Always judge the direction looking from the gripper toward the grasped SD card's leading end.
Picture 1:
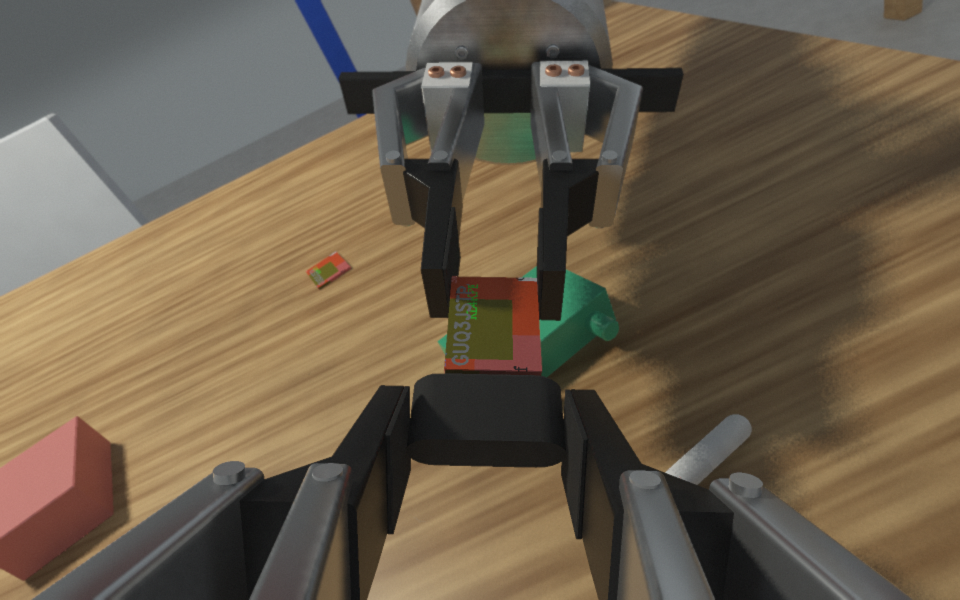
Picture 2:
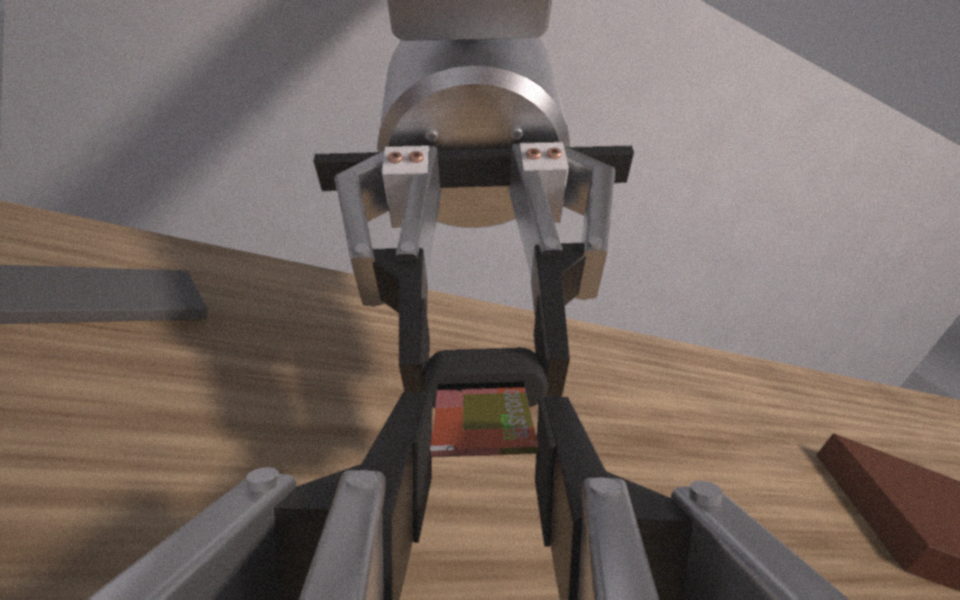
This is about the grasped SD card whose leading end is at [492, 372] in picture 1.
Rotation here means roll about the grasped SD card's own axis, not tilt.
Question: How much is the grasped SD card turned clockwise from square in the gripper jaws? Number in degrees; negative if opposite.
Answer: -3
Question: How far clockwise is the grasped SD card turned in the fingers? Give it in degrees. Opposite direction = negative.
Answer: -3
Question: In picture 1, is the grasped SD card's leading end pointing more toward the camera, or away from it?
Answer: toward
